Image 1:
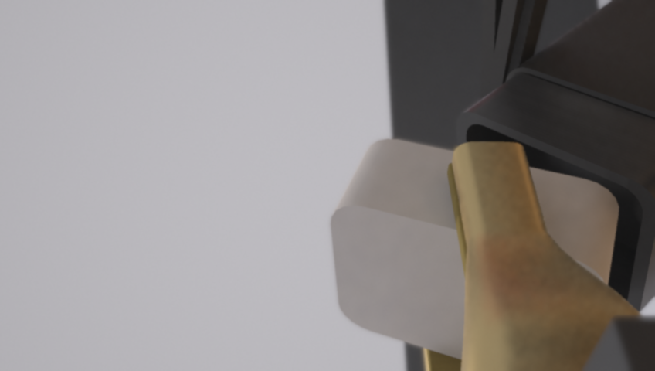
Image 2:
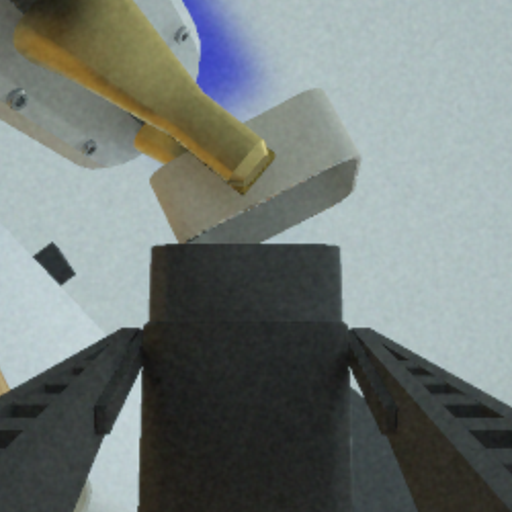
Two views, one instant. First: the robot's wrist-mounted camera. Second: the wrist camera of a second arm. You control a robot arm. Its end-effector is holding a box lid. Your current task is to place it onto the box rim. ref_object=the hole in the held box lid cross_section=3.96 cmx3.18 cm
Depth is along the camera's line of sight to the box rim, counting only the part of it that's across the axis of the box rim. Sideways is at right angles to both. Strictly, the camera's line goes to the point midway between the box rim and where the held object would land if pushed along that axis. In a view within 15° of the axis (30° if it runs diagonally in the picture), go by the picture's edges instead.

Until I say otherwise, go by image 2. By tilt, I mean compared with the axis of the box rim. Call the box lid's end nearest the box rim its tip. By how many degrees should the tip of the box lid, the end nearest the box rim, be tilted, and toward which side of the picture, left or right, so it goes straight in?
26.0° to the left

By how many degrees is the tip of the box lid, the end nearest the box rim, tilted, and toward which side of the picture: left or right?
26.0° to the right

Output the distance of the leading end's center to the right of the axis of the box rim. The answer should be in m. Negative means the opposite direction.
0.007

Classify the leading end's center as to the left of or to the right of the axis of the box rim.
Right

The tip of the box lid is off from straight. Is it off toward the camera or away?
toward

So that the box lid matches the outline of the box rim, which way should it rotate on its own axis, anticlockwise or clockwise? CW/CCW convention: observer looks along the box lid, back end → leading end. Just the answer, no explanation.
Anticlockwise

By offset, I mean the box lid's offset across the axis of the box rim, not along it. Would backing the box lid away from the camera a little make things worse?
Yes

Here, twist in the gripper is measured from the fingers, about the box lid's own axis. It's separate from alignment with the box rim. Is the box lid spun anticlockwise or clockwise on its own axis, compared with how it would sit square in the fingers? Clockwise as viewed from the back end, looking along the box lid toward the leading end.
Anticlockwise

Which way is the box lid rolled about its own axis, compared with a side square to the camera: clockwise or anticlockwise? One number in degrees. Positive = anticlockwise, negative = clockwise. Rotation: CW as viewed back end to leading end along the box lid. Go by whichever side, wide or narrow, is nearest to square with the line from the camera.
2.1
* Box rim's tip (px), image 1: (543, 213)
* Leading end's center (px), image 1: (478, 227)
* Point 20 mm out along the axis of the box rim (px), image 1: (469, 279)
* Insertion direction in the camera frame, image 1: [0.74, -0.52, 0.42]
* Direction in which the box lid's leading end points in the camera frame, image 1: [0.38, -0.68, 0.63]
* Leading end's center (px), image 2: (275, 217)
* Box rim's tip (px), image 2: (245, 258)
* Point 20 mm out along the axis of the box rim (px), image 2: (245, 172)
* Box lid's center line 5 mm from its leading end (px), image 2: (266, 199)
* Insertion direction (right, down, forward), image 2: [0.00, 0.99, -0.16]
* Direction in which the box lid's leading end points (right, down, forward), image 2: [0.44, 0.88, -0.19]
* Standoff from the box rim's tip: 0.009 m
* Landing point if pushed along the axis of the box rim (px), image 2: (276, 258)
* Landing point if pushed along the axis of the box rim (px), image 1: (511, 199)

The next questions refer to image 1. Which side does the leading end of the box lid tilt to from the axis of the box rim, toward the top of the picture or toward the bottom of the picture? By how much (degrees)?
Up, 23.2°

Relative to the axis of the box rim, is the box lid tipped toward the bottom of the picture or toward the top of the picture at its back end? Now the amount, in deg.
Down, 23.2°
